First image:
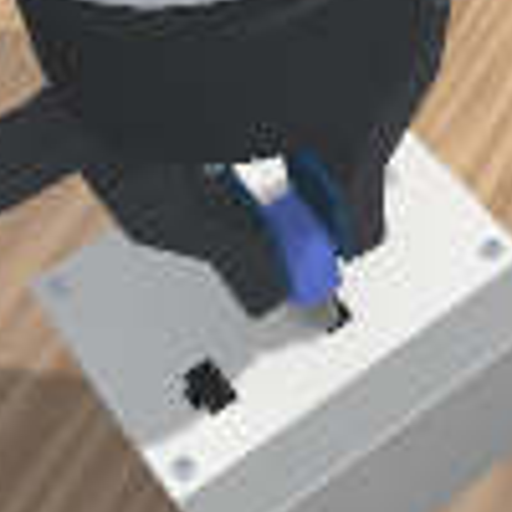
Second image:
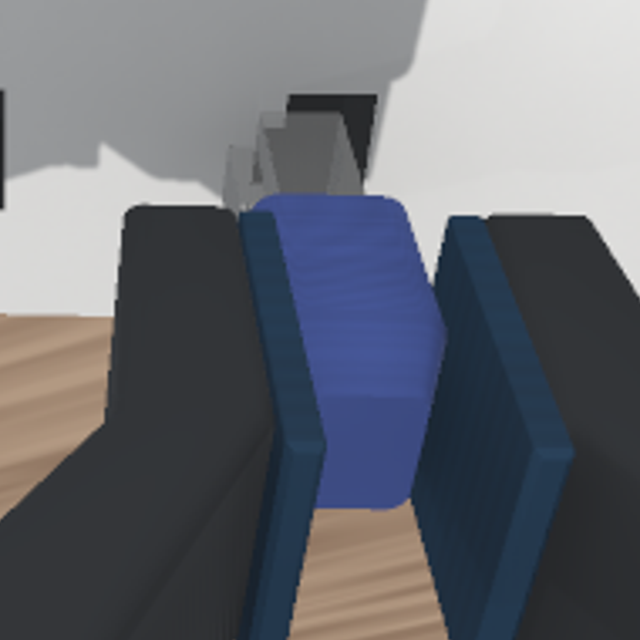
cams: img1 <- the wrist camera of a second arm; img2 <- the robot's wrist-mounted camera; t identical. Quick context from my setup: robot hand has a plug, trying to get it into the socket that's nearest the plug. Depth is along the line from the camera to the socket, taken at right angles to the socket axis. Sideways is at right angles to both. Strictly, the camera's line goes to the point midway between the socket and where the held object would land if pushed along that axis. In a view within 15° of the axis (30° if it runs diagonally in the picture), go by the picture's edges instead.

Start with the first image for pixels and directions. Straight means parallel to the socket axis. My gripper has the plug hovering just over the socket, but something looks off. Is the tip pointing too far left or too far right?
Too far left.
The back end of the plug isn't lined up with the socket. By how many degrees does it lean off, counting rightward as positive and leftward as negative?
+2°
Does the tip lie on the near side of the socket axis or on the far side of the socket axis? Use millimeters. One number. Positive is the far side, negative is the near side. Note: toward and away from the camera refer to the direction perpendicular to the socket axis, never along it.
-1
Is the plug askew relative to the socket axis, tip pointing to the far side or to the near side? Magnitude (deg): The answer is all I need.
Near side, 3°
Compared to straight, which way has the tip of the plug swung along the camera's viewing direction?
Toward the camera
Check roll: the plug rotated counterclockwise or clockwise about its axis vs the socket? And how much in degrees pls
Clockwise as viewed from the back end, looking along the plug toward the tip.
Clockwise, 2°
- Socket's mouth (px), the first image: (325, 307)
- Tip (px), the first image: (313, 311)
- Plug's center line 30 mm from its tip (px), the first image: (292, 234)
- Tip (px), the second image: (290, 171)
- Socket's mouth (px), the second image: (324, 157)
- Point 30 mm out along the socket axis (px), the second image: (364, 386)
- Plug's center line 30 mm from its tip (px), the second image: (346, 395)
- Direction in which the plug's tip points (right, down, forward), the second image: [0.02, -0.62, 0.78]
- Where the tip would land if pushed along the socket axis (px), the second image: (288, 157)
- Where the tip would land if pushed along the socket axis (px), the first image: (314, 315)
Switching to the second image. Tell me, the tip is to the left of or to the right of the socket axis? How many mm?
Left, 3 mm
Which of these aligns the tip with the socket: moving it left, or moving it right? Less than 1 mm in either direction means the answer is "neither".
Right
